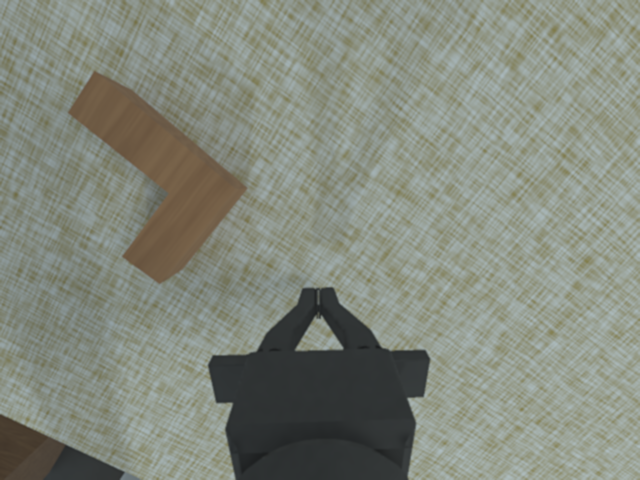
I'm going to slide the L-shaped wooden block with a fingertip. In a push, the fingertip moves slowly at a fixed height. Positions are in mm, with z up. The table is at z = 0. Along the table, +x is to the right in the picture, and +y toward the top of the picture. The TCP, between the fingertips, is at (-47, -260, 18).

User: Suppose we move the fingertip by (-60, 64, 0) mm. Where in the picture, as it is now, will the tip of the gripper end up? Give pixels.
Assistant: (214, 191)

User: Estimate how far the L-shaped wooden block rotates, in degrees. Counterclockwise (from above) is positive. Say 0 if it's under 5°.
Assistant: 10
